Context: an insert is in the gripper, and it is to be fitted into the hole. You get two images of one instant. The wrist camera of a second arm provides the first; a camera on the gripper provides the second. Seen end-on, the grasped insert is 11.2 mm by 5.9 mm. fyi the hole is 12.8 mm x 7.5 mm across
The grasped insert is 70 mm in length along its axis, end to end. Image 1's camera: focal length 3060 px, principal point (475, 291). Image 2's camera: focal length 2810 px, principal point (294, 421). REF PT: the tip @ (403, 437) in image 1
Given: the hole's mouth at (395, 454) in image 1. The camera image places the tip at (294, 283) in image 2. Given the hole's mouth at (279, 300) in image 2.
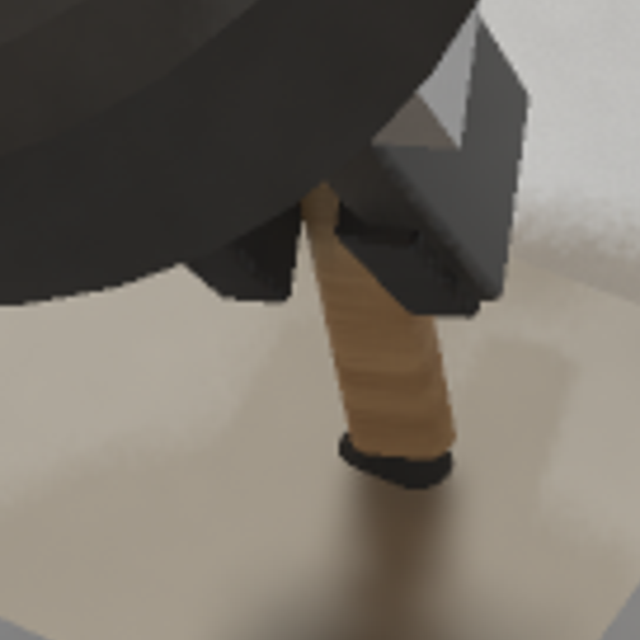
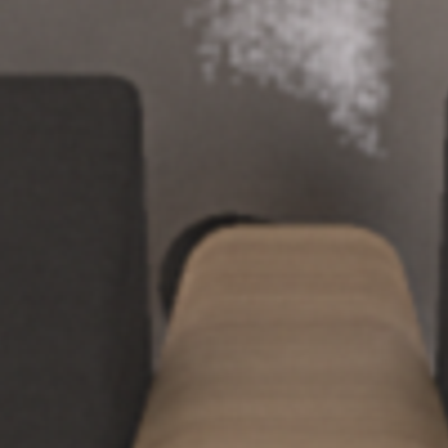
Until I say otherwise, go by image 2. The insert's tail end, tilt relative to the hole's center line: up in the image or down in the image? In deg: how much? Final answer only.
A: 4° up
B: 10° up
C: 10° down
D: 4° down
D

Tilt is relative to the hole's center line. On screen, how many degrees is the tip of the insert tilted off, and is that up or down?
4°, up

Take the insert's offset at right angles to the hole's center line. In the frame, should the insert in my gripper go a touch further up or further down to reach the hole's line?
down

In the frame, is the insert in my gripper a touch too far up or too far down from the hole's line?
up

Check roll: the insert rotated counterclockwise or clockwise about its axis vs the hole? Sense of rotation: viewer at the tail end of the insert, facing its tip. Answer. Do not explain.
Counterclockwise

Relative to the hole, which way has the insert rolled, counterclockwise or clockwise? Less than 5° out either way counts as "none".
Counterclockwise

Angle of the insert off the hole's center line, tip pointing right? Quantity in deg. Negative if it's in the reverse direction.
+5
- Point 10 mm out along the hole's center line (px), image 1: (391, 386)
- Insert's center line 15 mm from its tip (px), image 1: (383, 338)
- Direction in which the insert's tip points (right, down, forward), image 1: [0.12, 0.70, 0.70]
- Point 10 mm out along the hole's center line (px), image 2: (295, 316)
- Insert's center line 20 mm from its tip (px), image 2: (294, 344)
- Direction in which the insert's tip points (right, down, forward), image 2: [0.00, -0.18, 0.98]
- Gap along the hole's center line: 1.6 mm
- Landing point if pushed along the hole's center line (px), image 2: (291, 280)
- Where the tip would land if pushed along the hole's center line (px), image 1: (403, 448)

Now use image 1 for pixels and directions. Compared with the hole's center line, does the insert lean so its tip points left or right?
Right

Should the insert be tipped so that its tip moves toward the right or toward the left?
Its tip should move toward the left.
